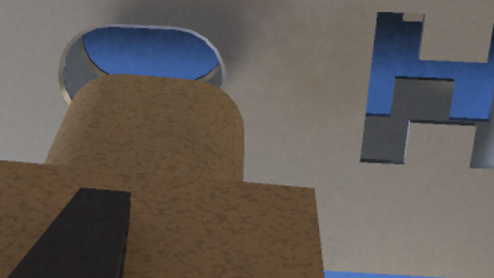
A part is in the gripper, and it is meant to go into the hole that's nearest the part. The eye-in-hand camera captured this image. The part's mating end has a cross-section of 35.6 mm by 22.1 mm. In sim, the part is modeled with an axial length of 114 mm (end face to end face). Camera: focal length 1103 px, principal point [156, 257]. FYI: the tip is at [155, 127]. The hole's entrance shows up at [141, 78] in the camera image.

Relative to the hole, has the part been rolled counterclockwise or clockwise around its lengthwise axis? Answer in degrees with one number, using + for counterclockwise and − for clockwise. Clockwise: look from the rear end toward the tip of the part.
-2
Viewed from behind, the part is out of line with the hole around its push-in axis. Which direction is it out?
Clockwise
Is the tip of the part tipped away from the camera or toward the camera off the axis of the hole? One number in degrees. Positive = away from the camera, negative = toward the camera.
0
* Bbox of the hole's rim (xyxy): [63, 28, 221, 127]
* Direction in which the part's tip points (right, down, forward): [0.08, -0.46, 0.88]
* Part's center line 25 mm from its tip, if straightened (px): [144, 178]
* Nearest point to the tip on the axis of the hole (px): [128, 126]
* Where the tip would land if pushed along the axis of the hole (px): [166, 80]
